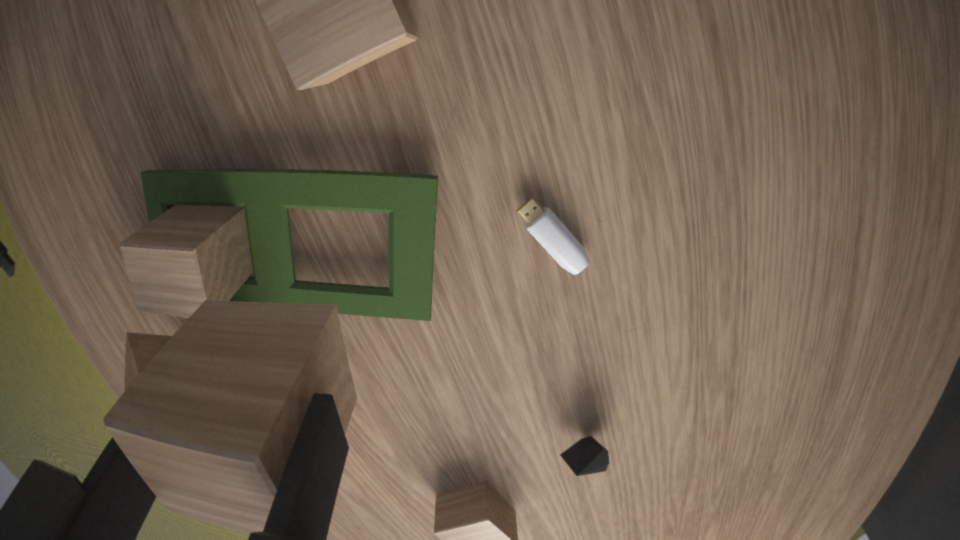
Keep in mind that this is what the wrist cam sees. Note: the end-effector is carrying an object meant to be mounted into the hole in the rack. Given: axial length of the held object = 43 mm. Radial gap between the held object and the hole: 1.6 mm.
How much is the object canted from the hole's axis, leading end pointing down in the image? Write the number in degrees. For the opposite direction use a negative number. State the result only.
0
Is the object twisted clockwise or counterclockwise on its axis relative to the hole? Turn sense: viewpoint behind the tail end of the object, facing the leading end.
counterclockwise
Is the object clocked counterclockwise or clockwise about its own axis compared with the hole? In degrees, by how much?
counterclockwise, 6 deg
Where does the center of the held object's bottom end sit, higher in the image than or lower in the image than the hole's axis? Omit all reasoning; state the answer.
higher
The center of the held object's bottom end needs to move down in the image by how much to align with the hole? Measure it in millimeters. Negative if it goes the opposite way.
3.1
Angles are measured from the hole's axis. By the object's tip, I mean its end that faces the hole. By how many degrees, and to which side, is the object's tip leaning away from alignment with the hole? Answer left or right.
3 degrees, right
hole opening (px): (336, 251)
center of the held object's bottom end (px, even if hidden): (281, 349)
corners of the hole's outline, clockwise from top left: (285, 209), (388, 215), (388, 291), (293, 284)
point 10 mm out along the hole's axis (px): (329, 263)
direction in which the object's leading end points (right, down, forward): [0.02, -0.46, 0.89]
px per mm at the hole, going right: 2.5
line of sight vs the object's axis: 46 deg
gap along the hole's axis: 62.2 mm
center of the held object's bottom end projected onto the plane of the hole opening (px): (342, 243)
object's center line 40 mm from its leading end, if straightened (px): (216, 479)
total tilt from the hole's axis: 3 deg
